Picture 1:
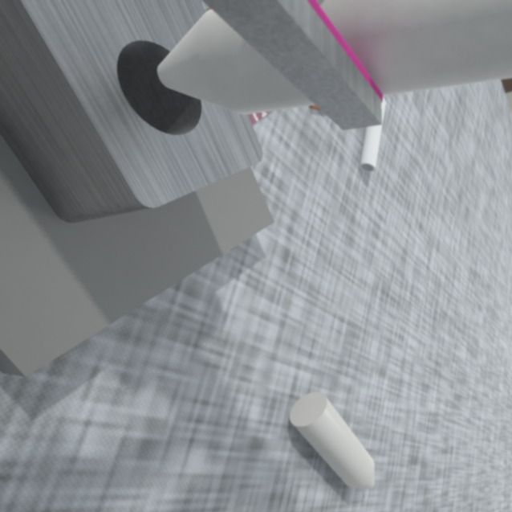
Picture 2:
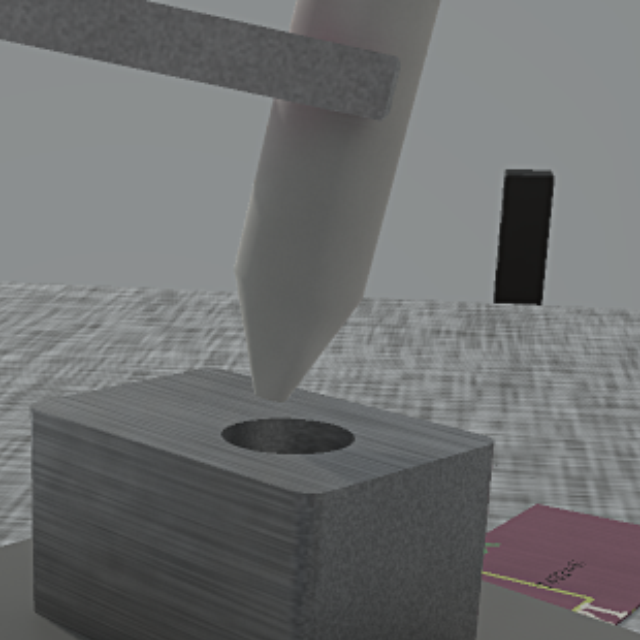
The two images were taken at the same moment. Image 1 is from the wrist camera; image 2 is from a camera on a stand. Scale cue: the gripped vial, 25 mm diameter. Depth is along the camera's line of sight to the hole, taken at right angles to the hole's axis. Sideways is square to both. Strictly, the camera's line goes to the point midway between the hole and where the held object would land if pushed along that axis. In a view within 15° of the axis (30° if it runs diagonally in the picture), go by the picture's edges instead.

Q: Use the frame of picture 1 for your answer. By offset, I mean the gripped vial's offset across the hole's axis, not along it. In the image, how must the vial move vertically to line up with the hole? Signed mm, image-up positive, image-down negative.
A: -3 mm
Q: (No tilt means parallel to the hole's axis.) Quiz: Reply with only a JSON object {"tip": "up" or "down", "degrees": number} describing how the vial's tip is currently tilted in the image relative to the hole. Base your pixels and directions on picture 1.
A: {"tip": "up", "degrees": 8.2}
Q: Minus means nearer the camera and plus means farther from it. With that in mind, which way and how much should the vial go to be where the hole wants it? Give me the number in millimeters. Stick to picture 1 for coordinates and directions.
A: +3 mm
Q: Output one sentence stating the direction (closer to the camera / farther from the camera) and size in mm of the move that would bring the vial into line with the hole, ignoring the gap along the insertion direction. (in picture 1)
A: Move it 3 mm farther from the camera.
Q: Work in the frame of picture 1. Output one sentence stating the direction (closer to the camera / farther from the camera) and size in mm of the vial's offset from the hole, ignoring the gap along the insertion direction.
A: The vial is 3 mm closer to the camera.
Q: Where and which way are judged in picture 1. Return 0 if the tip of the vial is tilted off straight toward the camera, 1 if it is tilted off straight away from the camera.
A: 0
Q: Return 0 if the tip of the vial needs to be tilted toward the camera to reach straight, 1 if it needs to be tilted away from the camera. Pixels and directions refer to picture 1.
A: 1
